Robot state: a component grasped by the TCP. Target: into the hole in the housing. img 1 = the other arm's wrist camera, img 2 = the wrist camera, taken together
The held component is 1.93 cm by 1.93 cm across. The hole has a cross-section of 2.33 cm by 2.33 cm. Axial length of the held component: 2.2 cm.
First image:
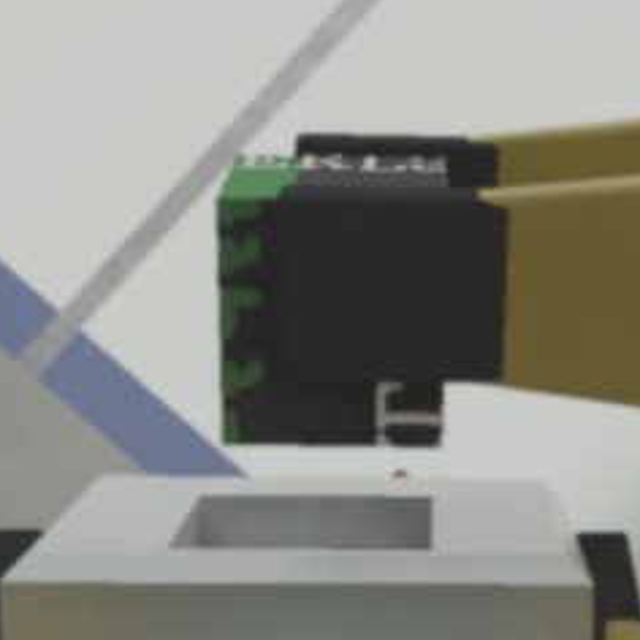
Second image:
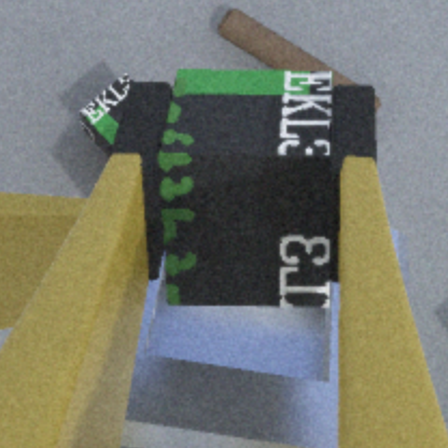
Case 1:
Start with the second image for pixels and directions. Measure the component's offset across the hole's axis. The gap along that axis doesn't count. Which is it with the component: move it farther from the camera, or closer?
Move it farther from the camera, 2.7 mm.

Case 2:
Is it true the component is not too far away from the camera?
Yes

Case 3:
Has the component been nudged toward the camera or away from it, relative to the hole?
Toward it

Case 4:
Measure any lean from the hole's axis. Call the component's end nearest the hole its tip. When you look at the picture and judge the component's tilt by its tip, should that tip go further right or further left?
The tip should go further left.
